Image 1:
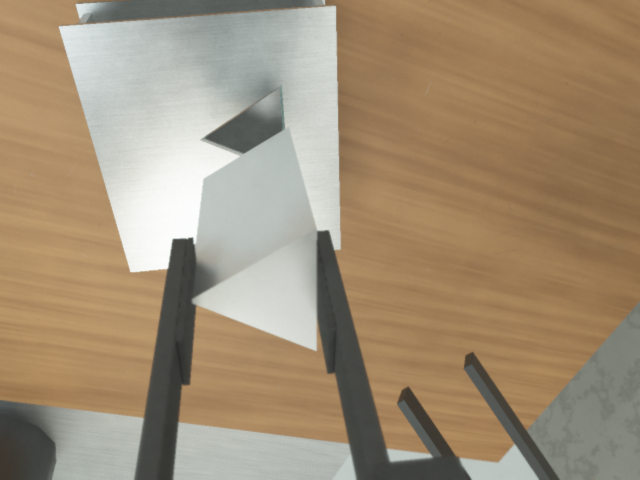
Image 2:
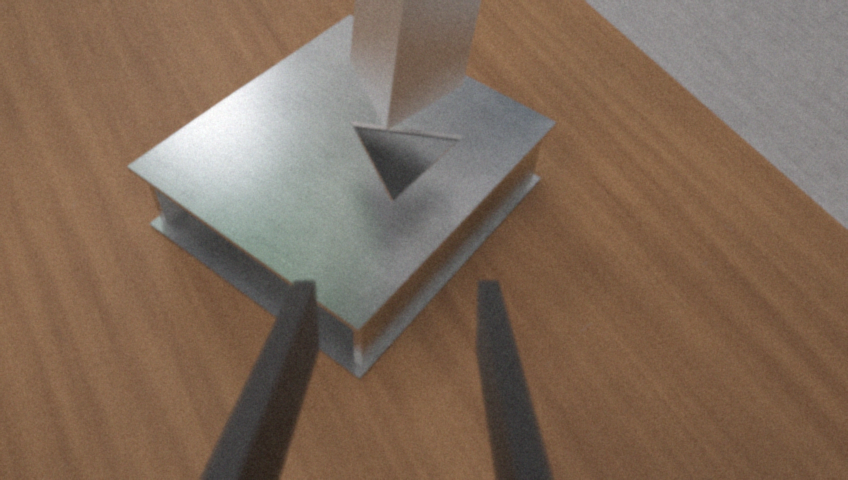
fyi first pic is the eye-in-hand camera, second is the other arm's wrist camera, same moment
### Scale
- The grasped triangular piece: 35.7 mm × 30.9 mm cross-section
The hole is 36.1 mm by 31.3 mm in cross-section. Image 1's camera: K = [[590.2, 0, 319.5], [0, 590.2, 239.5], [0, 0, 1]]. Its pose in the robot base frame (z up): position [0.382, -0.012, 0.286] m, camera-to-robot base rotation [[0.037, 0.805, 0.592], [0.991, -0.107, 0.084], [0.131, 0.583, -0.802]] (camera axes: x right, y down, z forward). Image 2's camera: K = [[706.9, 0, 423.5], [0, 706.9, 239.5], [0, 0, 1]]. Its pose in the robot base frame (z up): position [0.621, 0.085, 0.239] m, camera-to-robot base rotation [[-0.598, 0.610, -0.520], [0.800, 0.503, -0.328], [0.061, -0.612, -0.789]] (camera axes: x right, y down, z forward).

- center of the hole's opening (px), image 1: (256, 134)
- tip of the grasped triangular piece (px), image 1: (261, 176)
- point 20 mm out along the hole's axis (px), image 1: (259, 158)
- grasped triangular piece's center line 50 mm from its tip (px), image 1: (268, 241)
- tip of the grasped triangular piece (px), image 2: (399, 90)
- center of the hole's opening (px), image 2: (402, 151)
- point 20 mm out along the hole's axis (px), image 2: (404, 106)
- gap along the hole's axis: 27.9 mm
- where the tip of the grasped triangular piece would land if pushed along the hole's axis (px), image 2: (397, 156)
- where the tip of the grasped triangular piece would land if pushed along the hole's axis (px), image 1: (257, 141)
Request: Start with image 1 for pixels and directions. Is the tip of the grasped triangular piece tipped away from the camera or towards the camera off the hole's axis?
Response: away
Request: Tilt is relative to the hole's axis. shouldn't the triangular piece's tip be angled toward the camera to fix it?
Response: yes
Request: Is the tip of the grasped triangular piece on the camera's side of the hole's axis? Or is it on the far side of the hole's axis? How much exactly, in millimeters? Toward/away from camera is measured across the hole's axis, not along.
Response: far side, 2.8 mm
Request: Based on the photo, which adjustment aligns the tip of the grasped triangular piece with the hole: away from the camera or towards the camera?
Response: towards
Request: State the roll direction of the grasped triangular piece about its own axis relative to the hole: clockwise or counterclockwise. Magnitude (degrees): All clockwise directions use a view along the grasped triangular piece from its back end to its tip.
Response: clockwise, 4 degrees
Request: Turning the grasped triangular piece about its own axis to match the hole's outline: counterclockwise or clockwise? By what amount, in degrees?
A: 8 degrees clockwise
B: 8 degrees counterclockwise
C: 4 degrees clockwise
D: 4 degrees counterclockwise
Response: D
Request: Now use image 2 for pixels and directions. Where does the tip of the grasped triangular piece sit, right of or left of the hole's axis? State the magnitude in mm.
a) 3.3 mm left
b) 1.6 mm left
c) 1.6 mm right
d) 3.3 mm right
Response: b
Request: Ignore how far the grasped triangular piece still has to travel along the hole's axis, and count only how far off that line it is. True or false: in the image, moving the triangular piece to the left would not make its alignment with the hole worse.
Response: False
